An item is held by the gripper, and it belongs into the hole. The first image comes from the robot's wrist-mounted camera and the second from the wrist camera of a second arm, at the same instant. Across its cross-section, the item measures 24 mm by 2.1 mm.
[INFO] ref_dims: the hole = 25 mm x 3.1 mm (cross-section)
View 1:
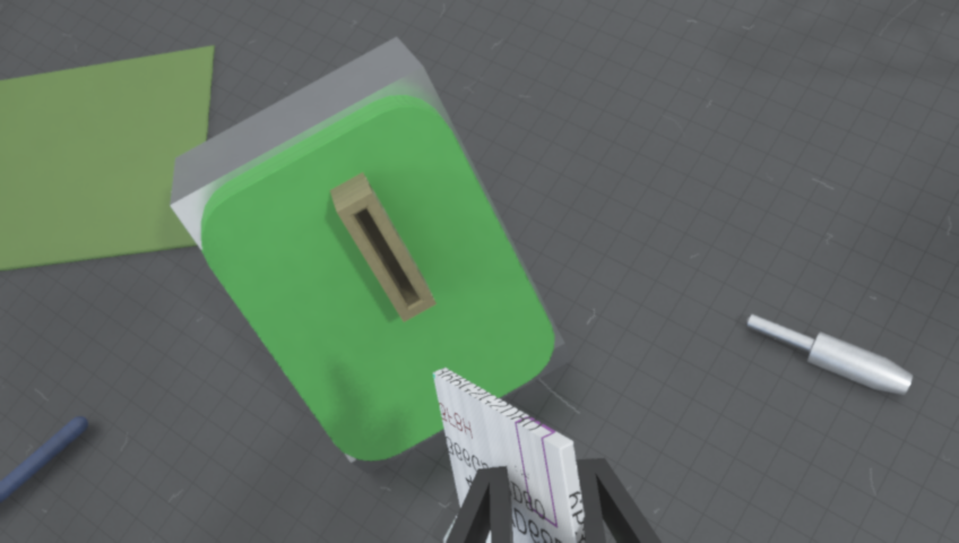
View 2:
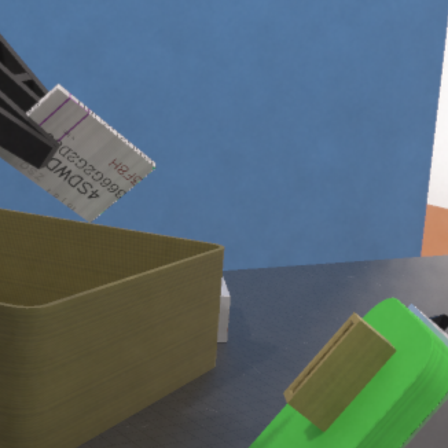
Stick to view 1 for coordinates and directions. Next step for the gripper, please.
Tilt the item's tail end 19° to the left and 4° further from the camera, pivoting on its leading end. Twist it 19° anticlockwise, as seen from its tail end. Shift the item 1.4 mm to the right. Then guide it straight in.
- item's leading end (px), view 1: [452, 441]
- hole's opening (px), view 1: [388, 259]
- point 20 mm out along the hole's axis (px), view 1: [404, 299]
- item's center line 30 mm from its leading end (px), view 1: [570, 523]
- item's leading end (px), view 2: [122, 193]
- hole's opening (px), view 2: [321, 357]
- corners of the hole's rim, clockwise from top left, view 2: [349, 321], [352, 324], [292, 393], [290, 389]
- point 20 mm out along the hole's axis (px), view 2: [266, 312]
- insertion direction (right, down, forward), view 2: [0.73, 0.62, 0.27]
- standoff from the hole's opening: 69.3 mm
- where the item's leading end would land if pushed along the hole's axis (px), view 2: [320, 354]
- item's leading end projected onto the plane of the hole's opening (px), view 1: [382, 261]
